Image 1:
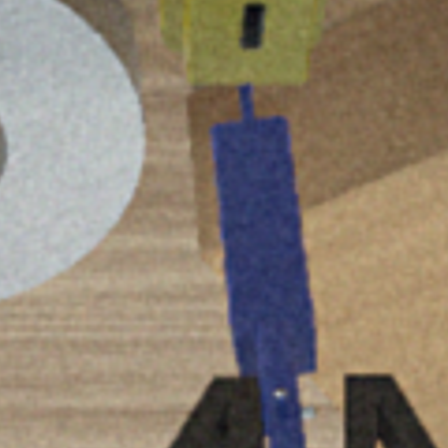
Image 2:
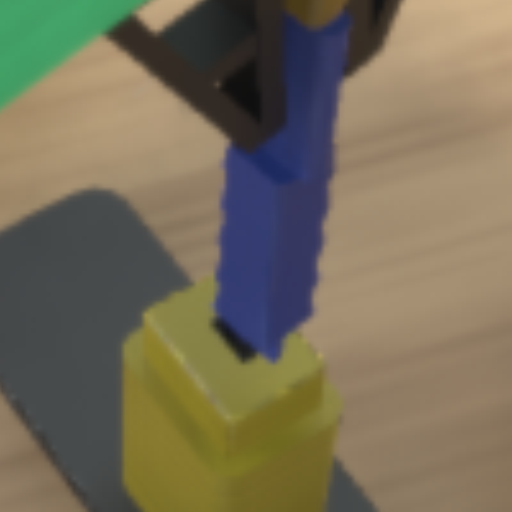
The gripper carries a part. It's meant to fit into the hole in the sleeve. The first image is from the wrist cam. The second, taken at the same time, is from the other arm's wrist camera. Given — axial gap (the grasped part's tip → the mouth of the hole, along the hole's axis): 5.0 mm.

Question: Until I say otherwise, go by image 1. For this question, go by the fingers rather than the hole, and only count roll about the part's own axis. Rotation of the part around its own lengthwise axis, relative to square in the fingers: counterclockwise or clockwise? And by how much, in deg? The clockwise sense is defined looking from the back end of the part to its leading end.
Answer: counterclockwise, 1.7 degrees

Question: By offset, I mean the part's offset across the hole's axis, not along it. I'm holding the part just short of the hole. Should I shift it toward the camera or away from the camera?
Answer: I should shift it toward the camera.

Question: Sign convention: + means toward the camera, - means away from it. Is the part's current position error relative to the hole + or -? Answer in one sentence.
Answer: The error is -.

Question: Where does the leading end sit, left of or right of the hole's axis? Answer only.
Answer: left

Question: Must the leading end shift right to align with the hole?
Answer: yes

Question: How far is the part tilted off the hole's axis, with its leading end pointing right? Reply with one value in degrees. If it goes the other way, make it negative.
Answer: 0.1

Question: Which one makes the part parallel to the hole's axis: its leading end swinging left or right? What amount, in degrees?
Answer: left, 0.1 degrees

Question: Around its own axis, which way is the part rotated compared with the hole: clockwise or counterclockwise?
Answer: counterclockwise

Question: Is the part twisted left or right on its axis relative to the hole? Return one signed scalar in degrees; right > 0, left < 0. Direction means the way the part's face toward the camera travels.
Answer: -9.0

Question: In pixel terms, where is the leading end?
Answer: [246, 101]

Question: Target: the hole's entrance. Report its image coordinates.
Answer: [252, 26]

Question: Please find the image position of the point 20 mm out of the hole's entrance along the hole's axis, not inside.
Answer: [273, 189]

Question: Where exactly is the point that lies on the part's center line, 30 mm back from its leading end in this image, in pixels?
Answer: [278, 374]

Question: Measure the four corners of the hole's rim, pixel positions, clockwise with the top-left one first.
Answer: [244, 3], [265, 3], [260, 49], [240, 49]

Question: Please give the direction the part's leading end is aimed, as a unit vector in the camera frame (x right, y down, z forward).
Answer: [-0.11, -0.79, 0.60]

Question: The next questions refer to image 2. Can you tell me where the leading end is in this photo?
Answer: [259, 344]

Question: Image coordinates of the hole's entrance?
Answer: [234, 338]

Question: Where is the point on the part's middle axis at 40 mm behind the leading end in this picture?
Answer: [293, 37]

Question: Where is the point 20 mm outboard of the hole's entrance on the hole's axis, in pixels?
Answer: [245, 203]

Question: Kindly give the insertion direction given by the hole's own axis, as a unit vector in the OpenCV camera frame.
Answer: [0.02, 0.51, 0.86]

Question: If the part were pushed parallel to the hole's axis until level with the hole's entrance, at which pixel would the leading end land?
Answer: [256, 375]

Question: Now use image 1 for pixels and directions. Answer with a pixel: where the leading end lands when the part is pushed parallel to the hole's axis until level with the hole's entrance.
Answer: [241, 63]

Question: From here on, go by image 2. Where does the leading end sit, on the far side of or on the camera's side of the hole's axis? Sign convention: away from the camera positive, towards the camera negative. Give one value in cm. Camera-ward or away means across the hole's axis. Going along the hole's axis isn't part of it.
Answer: -0.39

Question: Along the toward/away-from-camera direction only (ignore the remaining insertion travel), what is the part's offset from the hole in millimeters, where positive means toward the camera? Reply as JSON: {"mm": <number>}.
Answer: {"mm": 3.9}
